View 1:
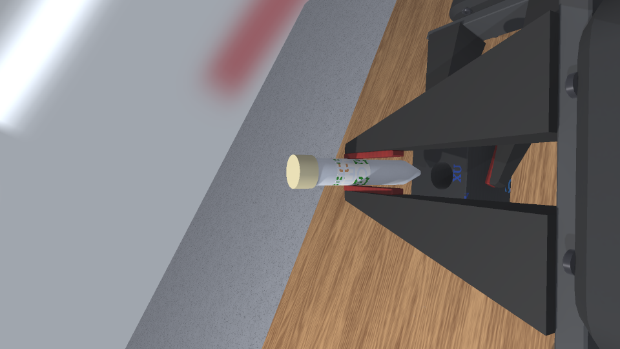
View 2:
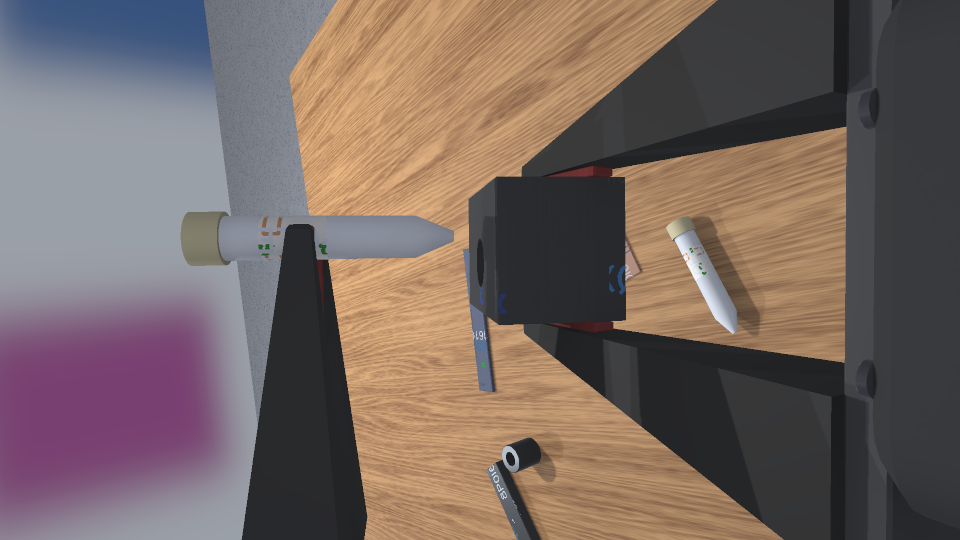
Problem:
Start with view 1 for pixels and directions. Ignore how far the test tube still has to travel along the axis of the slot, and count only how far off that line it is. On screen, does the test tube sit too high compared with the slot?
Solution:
Yes
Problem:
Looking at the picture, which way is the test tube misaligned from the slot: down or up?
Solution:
Up
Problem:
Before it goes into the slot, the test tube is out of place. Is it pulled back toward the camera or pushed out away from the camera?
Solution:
Pushed out
